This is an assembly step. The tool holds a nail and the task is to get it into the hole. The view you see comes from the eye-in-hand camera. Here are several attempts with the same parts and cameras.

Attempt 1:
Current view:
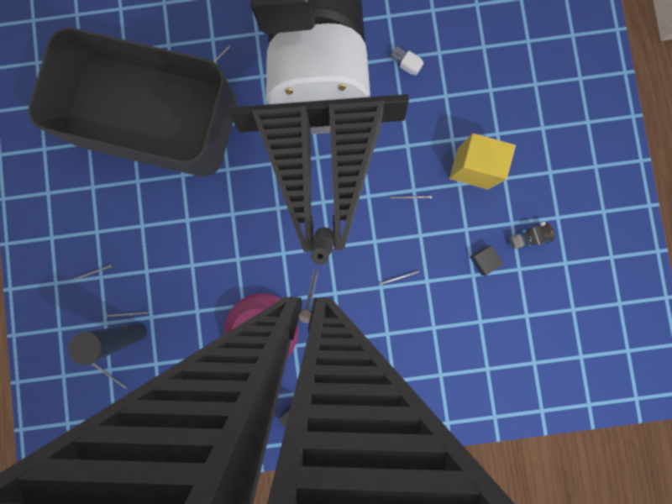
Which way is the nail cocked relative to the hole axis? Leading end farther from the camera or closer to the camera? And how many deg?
0°

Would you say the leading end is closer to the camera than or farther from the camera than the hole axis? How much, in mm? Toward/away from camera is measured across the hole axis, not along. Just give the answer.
0.0 mm

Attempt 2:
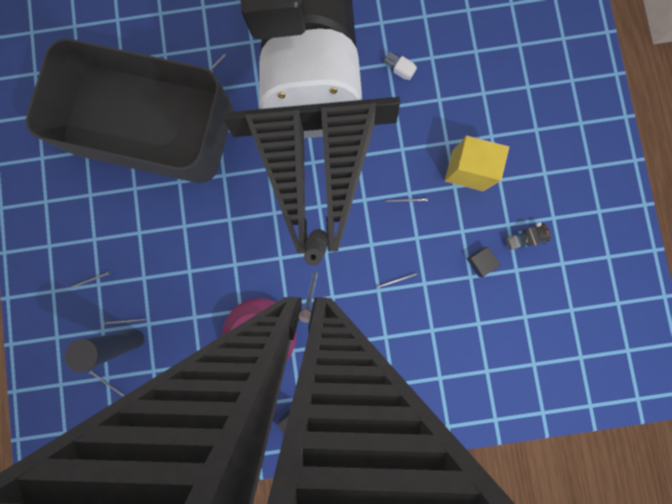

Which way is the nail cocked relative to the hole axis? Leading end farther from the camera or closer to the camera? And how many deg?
0°

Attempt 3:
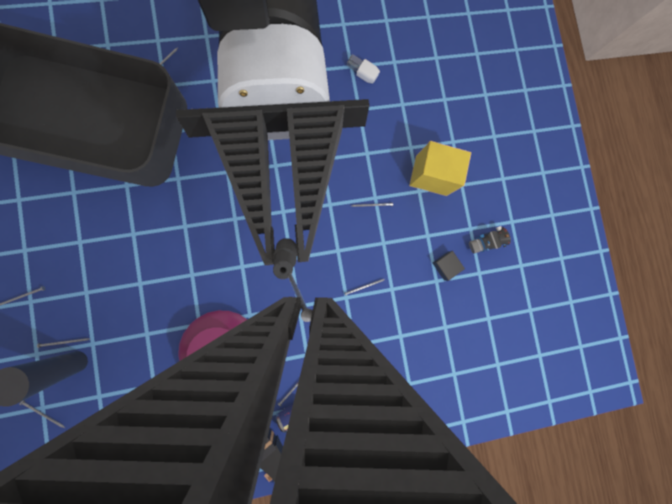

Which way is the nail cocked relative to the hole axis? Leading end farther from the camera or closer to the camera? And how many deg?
farther, 2°

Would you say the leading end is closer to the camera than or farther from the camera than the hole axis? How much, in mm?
closer, 1.1 mm

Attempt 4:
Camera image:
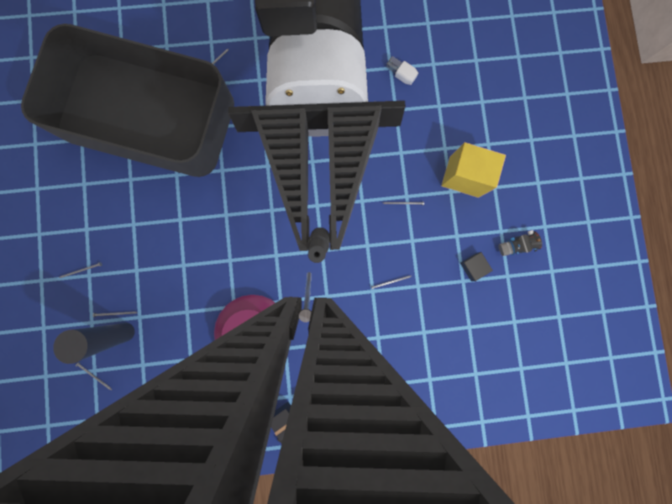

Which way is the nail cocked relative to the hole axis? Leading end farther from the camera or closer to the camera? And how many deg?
farther, 1°

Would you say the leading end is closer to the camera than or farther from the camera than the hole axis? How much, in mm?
farther, 2.6 mm
